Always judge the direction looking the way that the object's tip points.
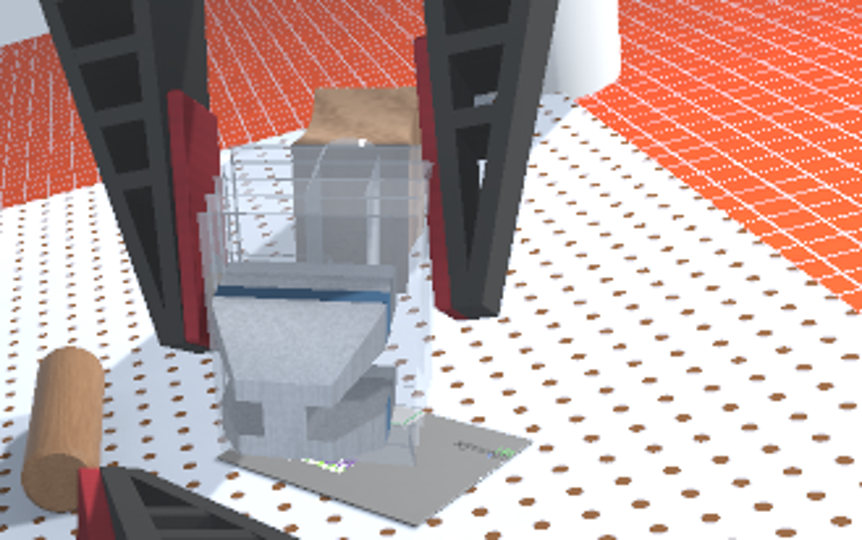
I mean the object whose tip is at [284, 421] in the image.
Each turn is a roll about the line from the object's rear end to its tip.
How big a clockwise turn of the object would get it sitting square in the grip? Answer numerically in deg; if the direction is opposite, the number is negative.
11
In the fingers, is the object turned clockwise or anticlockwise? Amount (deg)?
anticlockwise, 11 deg
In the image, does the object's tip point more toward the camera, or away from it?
toward
